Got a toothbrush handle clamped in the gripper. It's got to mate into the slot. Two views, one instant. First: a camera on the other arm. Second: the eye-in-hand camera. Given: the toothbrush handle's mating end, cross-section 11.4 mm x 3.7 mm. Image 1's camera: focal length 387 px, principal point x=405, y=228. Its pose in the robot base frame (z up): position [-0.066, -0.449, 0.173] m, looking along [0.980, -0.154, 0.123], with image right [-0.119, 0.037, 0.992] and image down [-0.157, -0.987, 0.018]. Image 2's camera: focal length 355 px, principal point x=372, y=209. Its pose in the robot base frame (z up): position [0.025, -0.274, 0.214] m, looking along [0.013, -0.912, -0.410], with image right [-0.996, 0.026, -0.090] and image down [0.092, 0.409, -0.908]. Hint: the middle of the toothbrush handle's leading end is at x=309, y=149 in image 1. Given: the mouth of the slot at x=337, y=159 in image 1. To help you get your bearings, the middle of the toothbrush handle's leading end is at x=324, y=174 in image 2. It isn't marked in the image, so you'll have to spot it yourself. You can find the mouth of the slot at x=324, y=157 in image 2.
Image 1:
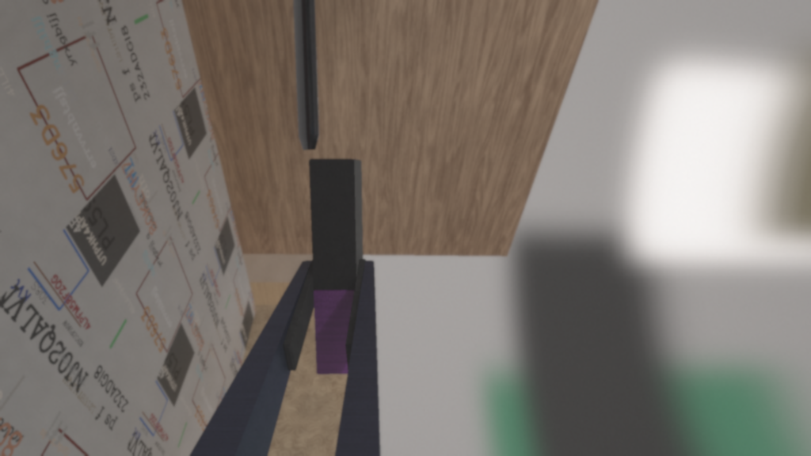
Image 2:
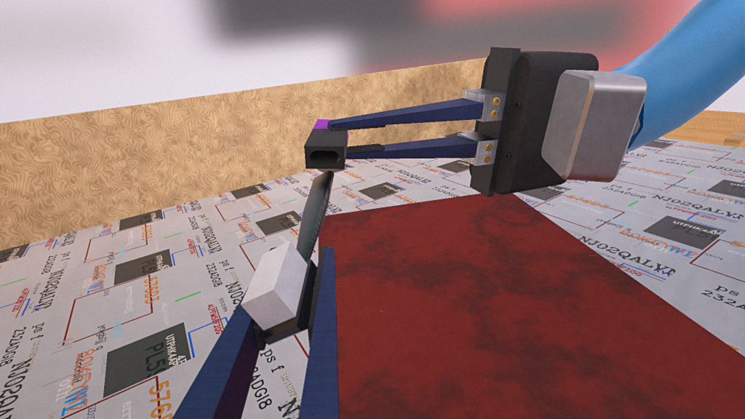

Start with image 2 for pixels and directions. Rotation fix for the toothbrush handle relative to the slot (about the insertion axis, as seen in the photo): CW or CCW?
CW

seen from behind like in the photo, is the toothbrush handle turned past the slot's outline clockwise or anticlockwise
anticlockwise

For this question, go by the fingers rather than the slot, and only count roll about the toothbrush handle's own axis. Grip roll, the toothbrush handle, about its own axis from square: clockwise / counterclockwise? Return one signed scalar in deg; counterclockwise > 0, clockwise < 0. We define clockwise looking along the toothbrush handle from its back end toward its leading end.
28

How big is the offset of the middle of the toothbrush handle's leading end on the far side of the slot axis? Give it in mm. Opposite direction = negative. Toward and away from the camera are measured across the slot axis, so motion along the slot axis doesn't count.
8
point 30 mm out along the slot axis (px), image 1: x=334, y=49
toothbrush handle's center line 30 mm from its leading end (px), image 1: x=305, y=39
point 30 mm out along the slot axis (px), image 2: x=318, y=179
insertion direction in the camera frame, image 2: [-0.03, -0.44, 0.90]
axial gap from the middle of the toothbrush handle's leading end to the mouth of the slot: 3 mm
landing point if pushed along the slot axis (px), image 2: x=324, y=173
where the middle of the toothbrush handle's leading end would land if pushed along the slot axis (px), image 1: x=309, y=159
